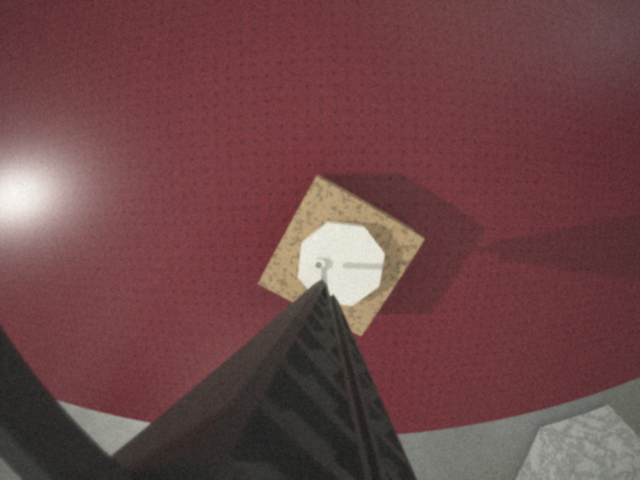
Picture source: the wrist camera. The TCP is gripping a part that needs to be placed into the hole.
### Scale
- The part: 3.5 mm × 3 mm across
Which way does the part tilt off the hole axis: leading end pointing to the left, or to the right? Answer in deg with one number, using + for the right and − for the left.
-2
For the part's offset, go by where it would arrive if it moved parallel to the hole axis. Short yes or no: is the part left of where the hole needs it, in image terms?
No
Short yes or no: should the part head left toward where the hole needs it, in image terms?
Yes
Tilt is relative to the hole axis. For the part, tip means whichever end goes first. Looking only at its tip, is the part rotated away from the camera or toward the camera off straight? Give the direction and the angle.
Toward the camera, 4°
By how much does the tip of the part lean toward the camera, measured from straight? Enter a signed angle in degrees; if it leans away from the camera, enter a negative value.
4°
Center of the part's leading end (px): [323, 269]
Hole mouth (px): [318, 265]
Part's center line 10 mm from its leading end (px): [324, 276]
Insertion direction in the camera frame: [0.02, -0.23, 0.97]
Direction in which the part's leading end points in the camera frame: [-0.01, -0.30, 0.95]
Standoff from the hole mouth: 4 mm
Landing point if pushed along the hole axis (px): [323, 266]
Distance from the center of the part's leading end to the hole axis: 3 mm
